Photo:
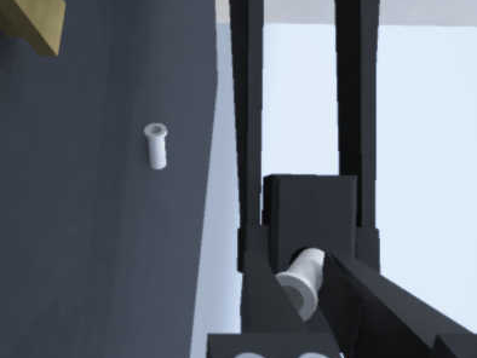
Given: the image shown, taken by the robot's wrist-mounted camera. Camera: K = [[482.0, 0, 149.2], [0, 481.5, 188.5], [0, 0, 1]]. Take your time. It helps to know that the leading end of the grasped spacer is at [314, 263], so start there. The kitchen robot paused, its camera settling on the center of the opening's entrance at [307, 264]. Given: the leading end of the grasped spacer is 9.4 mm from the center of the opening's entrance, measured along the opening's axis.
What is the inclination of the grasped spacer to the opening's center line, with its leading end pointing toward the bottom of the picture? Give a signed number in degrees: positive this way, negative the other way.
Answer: -13
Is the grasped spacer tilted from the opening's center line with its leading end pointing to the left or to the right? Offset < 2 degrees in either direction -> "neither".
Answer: right
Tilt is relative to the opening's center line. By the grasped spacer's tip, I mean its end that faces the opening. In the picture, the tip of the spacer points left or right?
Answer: right
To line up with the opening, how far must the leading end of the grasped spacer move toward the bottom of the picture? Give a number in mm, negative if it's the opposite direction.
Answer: 1.3
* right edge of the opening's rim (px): [324, 264]
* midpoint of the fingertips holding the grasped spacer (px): [290, 276]
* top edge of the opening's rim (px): [306, 246]
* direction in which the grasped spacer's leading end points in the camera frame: [0.52, -0.21, 0.83]
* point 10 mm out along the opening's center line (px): [316, 269]
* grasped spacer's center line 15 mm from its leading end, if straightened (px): [332, 272]
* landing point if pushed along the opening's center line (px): [305, 259]
